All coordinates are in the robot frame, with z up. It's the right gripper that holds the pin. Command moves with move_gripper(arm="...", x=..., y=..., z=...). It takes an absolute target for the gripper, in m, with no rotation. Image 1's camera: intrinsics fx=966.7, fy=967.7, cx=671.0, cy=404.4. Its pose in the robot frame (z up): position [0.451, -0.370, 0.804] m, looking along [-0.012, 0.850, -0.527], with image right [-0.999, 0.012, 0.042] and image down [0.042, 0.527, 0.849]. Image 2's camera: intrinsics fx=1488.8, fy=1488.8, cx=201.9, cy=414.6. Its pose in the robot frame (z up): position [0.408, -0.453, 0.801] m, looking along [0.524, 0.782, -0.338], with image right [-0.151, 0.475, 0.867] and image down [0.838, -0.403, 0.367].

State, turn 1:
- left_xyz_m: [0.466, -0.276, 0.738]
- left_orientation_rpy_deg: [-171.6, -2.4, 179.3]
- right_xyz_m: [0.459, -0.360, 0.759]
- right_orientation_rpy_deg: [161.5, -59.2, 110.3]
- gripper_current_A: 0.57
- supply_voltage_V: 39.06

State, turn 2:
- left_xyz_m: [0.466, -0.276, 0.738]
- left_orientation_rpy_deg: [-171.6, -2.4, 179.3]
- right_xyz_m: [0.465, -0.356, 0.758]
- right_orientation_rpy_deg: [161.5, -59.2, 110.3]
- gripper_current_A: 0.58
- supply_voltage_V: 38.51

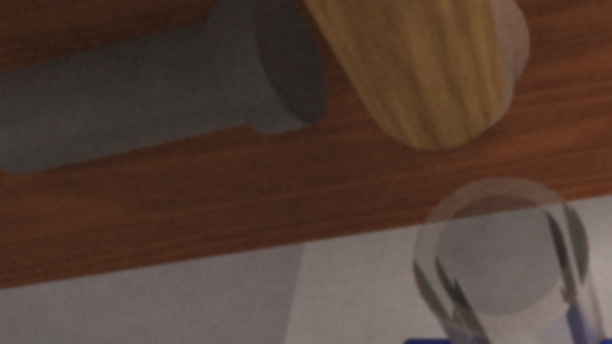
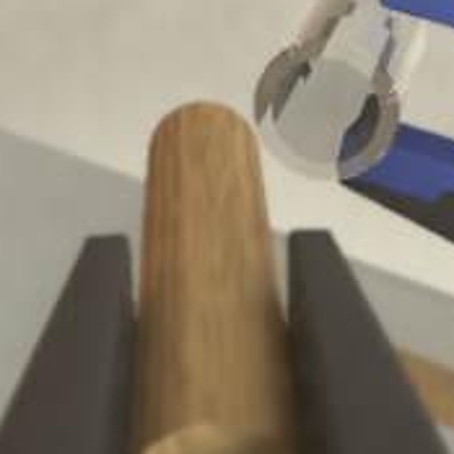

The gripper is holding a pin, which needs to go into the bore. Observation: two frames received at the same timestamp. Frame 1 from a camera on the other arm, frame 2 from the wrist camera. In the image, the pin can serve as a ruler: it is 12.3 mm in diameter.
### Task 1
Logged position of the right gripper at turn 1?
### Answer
[0.459, -0.360, 0.759]
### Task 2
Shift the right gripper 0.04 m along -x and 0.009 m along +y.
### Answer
move_gripper(arm="right", x=0.425, y=-0.347, z=0.758)
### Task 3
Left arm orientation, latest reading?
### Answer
[-171.6, -2.4, 179.3]
